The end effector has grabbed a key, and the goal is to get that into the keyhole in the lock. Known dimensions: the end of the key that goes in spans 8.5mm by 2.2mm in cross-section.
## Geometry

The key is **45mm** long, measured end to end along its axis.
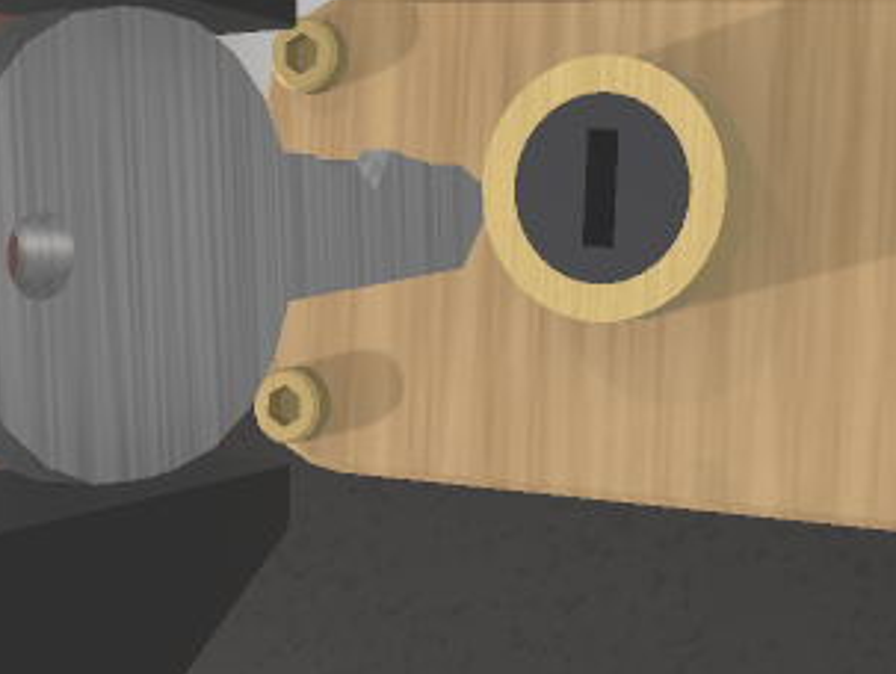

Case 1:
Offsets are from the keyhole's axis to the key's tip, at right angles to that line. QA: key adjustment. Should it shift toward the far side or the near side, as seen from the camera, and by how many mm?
Near side, 5 mm
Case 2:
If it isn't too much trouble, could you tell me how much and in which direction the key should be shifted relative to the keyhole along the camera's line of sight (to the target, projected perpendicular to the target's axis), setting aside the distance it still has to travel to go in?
5 mm toward the camera
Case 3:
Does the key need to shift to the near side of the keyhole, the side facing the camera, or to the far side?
near
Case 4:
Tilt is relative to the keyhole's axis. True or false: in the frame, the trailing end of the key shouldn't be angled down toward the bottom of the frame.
True
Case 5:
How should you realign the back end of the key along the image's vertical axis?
Tilt it up
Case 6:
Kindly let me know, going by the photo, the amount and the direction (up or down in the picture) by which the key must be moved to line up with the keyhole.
Up, 2 mm
